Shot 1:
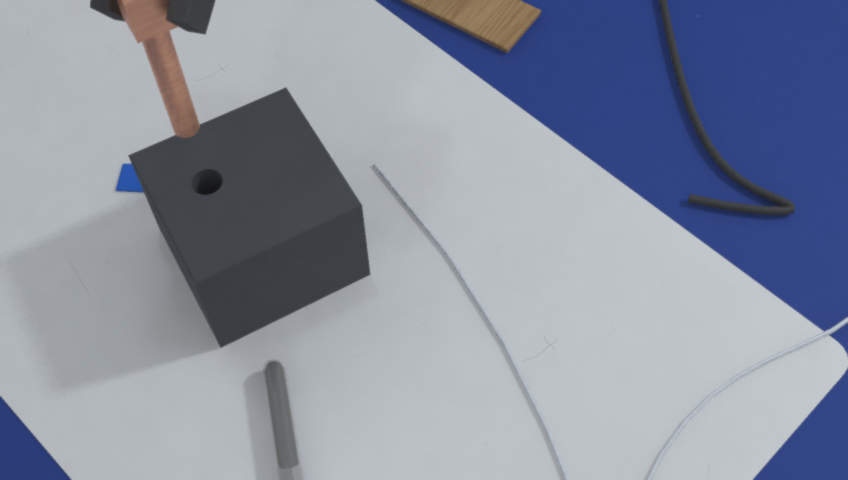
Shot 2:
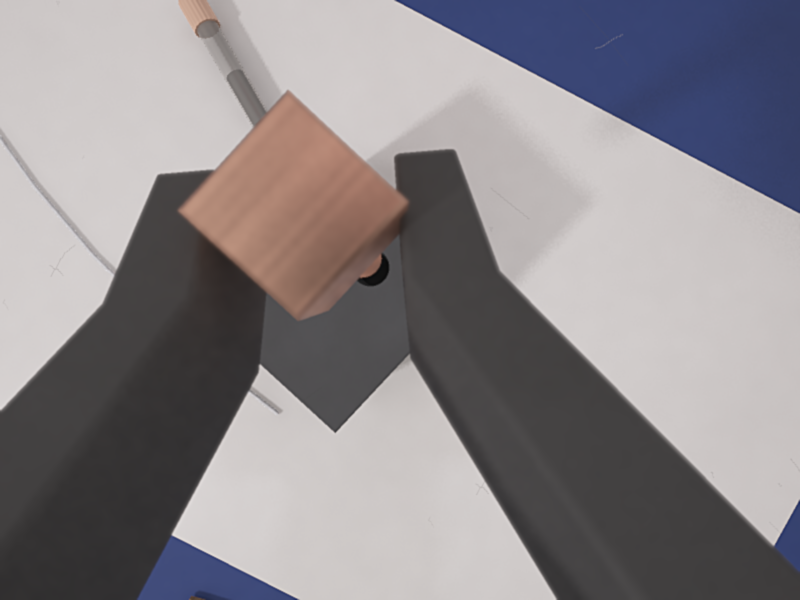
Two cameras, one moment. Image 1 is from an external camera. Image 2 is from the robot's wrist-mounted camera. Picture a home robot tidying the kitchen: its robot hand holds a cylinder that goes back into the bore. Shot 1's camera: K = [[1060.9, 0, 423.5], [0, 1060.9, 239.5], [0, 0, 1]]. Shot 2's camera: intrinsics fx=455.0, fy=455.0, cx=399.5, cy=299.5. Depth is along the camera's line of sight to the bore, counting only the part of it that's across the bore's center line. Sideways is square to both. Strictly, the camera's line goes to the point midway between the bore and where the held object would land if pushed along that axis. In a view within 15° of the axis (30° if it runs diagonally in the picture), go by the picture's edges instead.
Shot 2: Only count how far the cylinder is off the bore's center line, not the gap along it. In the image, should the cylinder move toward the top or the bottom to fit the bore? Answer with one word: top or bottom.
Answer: bottom
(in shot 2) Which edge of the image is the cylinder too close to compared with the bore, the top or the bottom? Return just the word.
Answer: top
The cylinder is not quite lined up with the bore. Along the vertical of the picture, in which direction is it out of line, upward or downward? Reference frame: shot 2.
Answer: Upward
